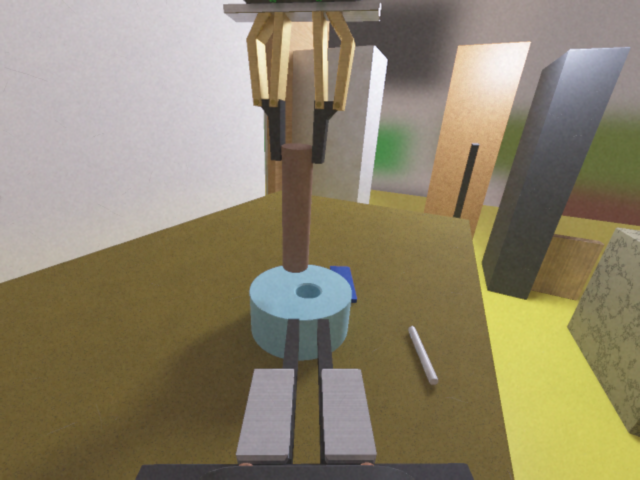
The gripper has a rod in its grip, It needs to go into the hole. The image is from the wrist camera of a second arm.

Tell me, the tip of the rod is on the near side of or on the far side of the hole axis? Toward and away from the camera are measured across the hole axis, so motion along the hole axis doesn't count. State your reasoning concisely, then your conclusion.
Tip at [295, 265], hole at [308, 290]
Gap along the axis ≈ 29.3 mm
Pushed straight in, it lands at [294, 287]
Its miss has a component of 2.5 px to the far side
Scale that way ≈ 0.47 px/mm
Offset = 2.5 / 0.47 = 5.3 mm
So: Far side

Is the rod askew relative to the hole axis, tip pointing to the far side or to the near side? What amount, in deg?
Far side, 7 degrees
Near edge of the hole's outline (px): [308, 297]
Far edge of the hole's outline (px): [308, 283]
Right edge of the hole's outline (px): [320, 290]
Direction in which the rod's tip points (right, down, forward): [-0.05, 0.87, 0.50]
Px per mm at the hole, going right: 0.9
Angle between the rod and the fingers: 7 degrees
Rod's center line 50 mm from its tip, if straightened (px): [296, 224]
